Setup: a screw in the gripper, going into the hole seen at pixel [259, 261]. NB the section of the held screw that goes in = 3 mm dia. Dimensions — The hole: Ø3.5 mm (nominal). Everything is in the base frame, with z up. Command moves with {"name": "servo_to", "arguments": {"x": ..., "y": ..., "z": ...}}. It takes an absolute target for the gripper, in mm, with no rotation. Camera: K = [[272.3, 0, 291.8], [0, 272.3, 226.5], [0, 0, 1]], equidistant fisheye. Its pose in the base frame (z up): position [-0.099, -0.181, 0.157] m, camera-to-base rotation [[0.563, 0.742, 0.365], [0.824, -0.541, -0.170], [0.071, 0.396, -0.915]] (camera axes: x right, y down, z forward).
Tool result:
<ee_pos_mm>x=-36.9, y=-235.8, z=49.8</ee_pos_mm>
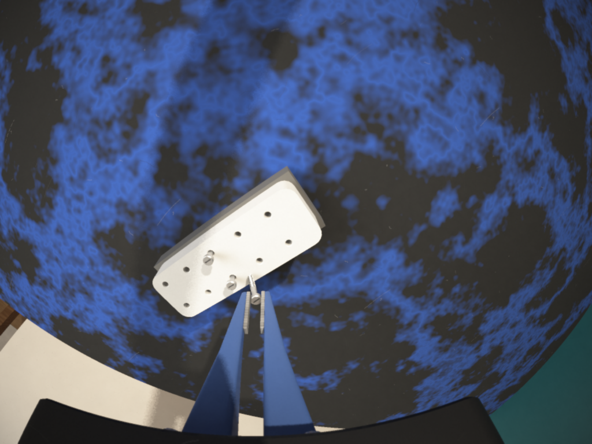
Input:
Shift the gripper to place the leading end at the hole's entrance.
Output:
{"name": "servo_to", "arguments": {"x": -41.0, "y": -226.2, "z": 48.5}}
